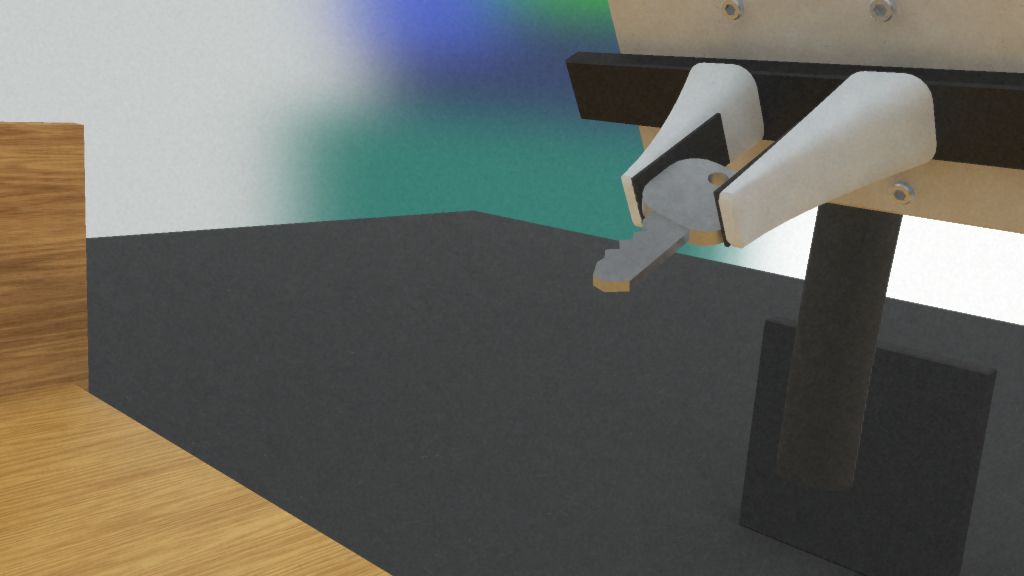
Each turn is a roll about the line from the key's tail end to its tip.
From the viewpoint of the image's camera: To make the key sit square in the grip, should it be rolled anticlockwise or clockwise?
Anticlockwise

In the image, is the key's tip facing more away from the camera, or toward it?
Toward

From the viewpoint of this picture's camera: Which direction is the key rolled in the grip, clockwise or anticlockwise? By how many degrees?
Clockwise, 19 degrees

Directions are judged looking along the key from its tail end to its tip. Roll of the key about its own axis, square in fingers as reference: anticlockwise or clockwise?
Anticlockwise
